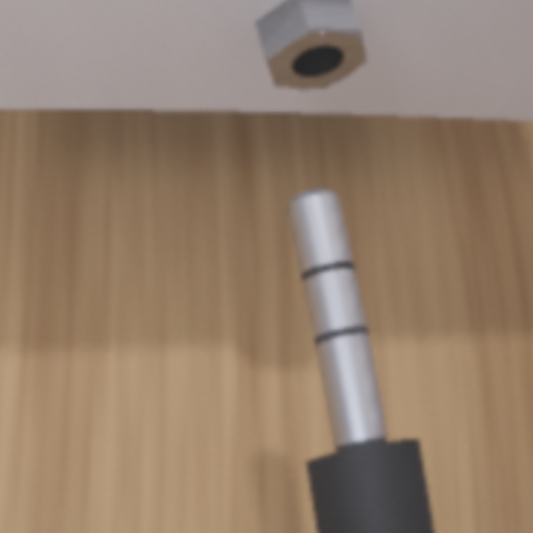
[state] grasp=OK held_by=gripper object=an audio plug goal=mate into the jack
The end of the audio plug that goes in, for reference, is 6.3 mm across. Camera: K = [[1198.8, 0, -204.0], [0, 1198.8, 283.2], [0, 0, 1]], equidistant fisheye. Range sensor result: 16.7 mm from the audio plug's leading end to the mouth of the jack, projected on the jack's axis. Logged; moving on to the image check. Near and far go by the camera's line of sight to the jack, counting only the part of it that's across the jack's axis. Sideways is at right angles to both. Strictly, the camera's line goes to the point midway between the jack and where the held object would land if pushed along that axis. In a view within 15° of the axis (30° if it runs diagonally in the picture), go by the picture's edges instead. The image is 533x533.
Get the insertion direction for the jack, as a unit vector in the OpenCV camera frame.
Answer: [-0.02, -0.90, 0.43]
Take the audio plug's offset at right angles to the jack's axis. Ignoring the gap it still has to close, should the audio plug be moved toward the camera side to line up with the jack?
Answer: Yes
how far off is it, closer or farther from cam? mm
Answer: farther, 1.2 mm
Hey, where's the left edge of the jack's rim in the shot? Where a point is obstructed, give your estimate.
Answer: [291, 68]
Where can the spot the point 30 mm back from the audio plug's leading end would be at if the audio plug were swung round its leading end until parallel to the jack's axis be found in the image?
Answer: [362, 443]
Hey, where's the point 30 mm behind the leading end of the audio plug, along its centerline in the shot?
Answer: [362, 451]
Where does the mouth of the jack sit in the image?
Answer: [317, 61]
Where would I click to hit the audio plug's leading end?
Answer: [310, 195]
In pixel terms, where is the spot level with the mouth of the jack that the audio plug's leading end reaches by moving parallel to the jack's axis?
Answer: [280, 77]
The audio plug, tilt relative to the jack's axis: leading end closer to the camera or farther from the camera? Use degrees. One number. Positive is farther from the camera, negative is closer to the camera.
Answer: -9
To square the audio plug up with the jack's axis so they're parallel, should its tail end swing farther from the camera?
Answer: no
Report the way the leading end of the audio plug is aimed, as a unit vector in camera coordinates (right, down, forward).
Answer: [-0.09, -0.95, 0.29]
